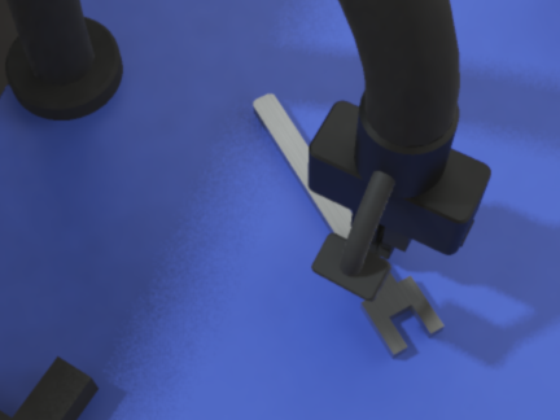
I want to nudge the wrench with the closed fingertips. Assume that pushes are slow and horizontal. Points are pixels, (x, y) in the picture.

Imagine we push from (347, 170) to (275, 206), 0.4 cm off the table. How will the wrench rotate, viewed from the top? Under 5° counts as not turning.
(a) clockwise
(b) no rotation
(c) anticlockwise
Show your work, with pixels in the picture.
In the picture, it goes mostly left.
The center of mass is at (342, 225).
The push's line passes above the center of mass.
Pushing left, above the center of mass, turns it counterclockwise.
Answer: c
